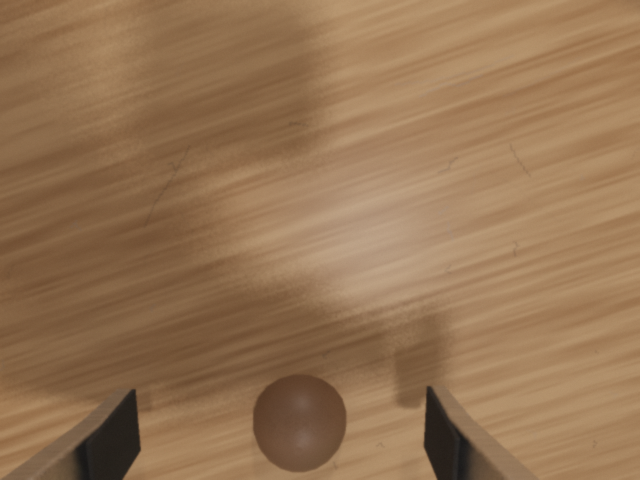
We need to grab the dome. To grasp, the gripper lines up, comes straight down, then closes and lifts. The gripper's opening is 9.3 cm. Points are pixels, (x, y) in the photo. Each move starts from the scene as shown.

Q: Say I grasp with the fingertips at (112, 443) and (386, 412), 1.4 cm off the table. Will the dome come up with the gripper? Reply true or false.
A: false

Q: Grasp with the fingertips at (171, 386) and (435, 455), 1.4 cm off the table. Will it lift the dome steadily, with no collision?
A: No
